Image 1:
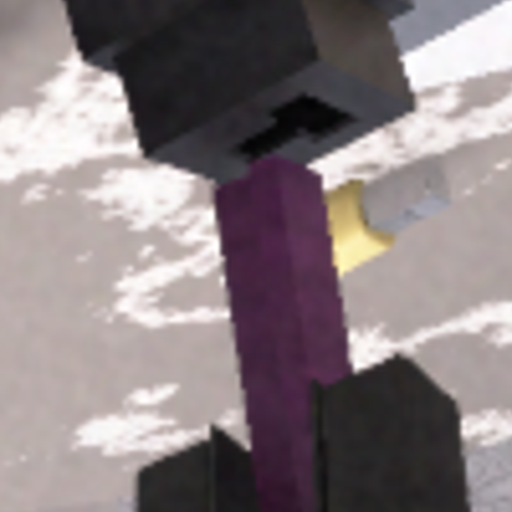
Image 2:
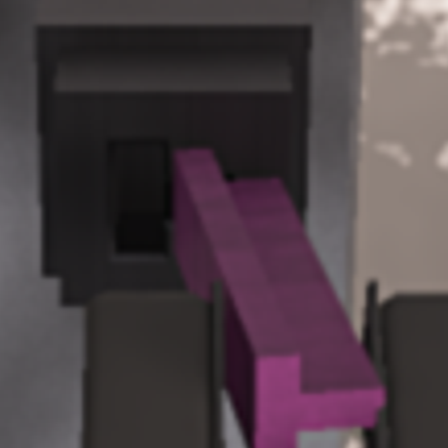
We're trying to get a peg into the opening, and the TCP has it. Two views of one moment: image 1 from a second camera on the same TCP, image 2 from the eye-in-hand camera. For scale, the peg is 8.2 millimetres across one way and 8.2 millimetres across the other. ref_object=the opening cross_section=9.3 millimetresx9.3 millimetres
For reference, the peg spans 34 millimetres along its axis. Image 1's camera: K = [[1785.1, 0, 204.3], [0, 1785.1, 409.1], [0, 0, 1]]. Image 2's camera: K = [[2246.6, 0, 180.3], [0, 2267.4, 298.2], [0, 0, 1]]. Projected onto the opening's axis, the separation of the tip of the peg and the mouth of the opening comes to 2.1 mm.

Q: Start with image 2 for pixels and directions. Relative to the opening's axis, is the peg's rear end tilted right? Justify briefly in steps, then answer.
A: Tip at [227, 198]
30 mm back along its center line: [306, 380]
If it were straight, that would be at [235, 380]
The difference has a component of 70.6 px right
At about 15.45 px/mm, that's 70.6 / 15.45 = 4.6 mm
Its rear end leans asin(4.6 / 30) = 9° that way, so its tip points left
Answer: yes
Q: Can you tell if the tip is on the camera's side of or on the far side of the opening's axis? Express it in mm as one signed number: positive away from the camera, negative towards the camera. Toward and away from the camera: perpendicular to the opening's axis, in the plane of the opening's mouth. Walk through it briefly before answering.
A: Image 2: tip at [227, 198], opening at [173, 201]
Image 1: tip at [258, 177], opening at [283, 132]
Let g be the gap along the axis, d the offset away from image 2's camera, and s the offset to the right in image 2
s ≈ 4.2 mm
In image 2 it looks -0.3 mm out along the axis: 0.39 g + 0.92 d - 0.03 s = -0.3
In image 1 it looks 3.0 mm out along the axis: 0.92 g - 0.34 d + 0.16 s = 3.0
Solving: g = 2.1 mm, d = -1.1 mm
Answer: -1.1
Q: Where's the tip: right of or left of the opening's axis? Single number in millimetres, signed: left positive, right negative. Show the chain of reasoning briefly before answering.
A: Tip at [227, 198], opening at [173, 201]
Gap along the axis ≈ 2.1 mm
Pushed straight in, it lands at [226, 187]
Its miss has a component of 53.5 px right
Scale that way ≈ 12.88 px/mm
Offset = 53.5 / 12.88 = 4.2 mm
Answer: -4.2
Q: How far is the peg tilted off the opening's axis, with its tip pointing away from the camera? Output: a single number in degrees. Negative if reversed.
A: -1
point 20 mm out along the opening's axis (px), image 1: [352, 346]
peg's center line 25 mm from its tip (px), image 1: [302, 457]
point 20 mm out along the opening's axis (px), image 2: [172, 314]
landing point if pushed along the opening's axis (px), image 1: [251, 156]
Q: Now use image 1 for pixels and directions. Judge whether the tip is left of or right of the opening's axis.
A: left
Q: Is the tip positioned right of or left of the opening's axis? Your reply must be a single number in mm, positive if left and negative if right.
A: 3.3
